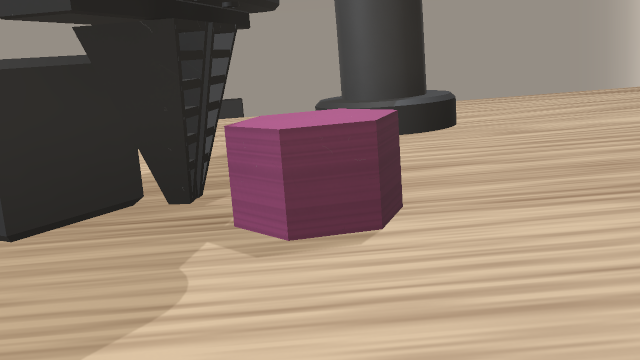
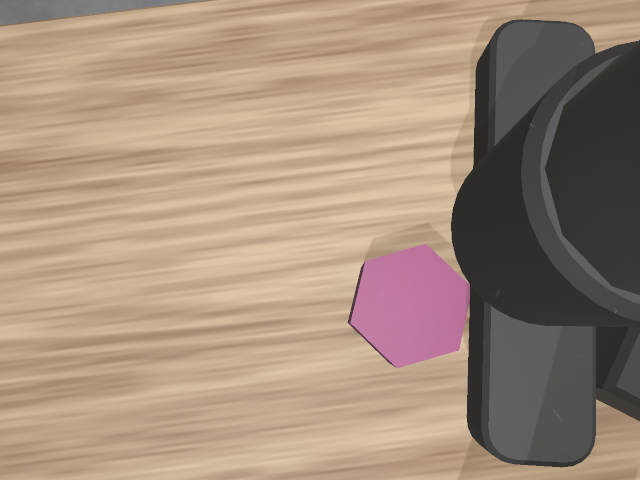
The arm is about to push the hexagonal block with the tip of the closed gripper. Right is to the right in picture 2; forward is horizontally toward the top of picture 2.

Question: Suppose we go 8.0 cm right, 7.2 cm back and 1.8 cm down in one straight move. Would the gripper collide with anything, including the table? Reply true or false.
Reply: true
